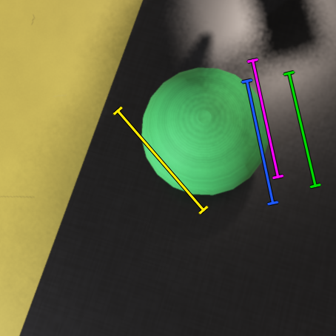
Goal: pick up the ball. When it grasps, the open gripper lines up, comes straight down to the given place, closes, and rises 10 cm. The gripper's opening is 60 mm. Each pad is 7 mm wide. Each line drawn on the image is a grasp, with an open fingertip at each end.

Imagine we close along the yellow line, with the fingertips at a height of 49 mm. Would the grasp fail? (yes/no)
yes
